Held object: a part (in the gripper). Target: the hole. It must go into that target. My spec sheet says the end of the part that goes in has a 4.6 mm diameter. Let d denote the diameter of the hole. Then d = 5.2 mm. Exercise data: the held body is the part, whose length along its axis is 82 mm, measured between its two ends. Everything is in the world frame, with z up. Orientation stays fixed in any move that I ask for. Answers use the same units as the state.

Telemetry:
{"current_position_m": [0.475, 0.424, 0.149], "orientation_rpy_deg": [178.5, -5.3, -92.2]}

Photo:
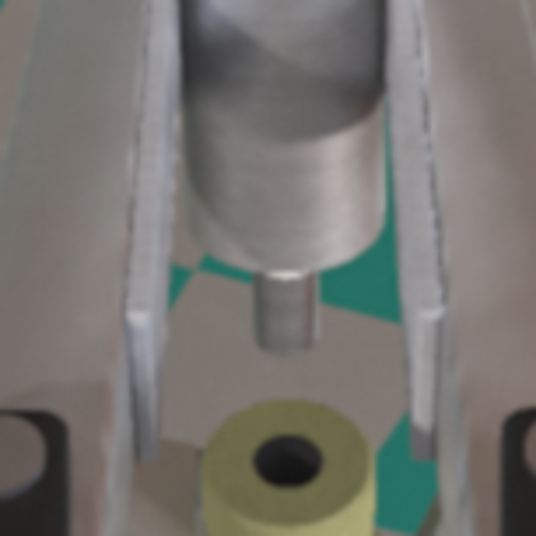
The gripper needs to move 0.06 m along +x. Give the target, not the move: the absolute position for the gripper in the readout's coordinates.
[0.535, 0.424, 0.149]
